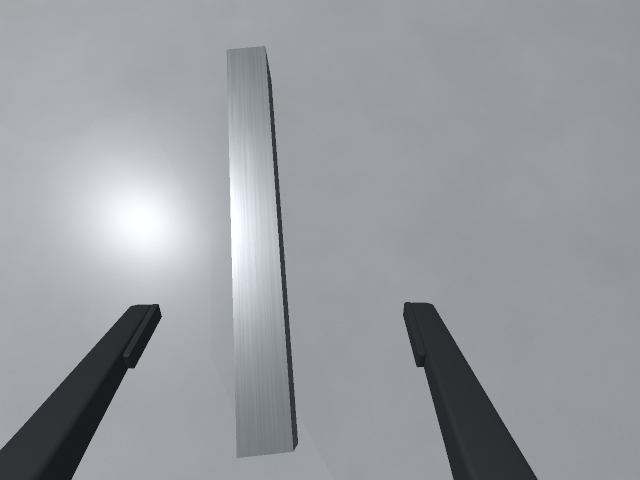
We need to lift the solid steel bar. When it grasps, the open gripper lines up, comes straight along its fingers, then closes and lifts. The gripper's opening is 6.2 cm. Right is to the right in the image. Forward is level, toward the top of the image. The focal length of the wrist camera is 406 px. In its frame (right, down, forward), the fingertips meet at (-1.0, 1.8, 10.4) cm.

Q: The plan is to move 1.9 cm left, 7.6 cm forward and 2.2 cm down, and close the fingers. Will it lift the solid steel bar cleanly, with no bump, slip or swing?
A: No

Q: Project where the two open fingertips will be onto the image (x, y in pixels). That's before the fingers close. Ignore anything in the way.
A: (162, 119) and (327, 117)

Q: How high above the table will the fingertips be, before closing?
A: 4.3 cm
